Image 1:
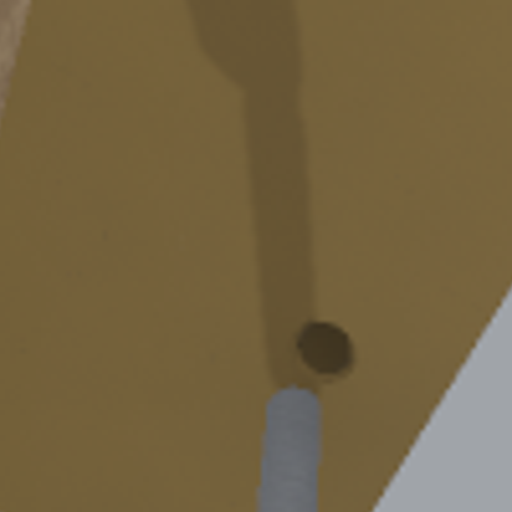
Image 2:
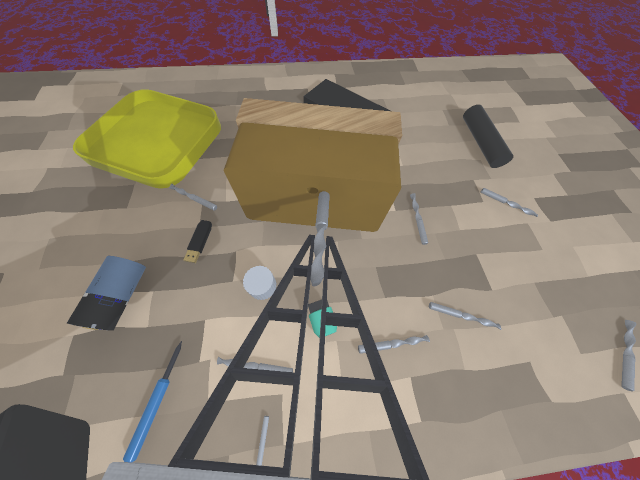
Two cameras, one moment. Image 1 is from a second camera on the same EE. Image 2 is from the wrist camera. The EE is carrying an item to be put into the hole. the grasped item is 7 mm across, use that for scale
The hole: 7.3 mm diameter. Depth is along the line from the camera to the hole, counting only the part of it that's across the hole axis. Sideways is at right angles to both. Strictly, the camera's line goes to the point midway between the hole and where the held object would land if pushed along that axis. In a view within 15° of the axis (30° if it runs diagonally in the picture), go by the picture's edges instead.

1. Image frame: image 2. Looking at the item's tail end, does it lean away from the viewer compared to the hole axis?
No

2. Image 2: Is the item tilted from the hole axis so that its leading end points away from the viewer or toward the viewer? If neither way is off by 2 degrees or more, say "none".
Away

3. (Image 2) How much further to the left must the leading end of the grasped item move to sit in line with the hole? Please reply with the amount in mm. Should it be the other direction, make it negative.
8.0

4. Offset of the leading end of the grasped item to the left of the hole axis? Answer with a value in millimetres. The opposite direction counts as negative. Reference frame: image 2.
-8.0

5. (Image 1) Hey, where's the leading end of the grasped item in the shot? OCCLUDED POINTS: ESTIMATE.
[294, 406]

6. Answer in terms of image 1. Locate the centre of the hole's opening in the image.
[322, 351]

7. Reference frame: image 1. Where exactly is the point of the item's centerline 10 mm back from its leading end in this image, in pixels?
[290, 455]

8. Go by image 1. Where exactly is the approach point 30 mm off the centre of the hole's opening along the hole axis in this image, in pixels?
[238, 469]

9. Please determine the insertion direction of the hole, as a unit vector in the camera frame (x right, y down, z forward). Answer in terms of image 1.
[0.35, -0.56, 0.75]

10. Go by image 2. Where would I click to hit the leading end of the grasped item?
[324, 195]

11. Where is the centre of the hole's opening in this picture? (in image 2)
[312, 191]

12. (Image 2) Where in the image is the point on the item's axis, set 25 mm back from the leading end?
[322, 220]

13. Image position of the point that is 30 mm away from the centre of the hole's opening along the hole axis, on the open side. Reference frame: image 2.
[307, 231]

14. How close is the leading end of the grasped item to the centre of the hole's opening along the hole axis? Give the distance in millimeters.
2.1 mm

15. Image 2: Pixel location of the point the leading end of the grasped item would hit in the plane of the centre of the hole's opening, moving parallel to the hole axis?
[324, 192]

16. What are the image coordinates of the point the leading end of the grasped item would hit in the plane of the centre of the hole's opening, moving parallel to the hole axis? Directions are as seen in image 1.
[299, 398]

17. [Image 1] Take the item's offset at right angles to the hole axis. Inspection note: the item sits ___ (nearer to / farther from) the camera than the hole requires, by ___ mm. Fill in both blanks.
Farther from, 7.9 mm

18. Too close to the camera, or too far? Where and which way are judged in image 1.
Too far.
